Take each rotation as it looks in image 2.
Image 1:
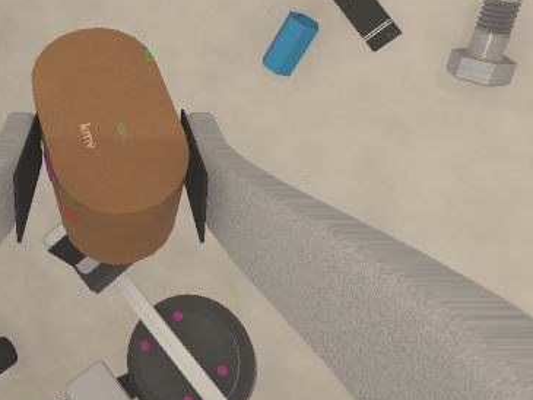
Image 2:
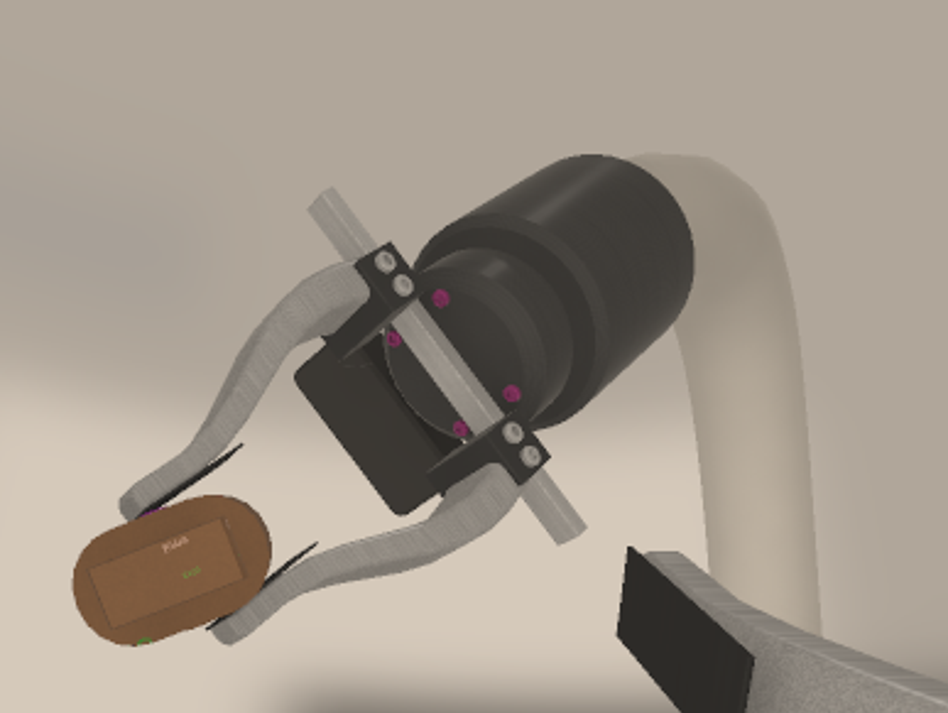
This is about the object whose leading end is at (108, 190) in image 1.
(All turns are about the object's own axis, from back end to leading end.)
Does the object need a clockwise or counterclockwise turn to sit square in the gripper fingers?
counterclockwise
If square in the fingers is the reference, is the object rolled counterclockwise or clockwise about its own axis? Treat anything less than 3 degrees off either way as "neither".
clockwise
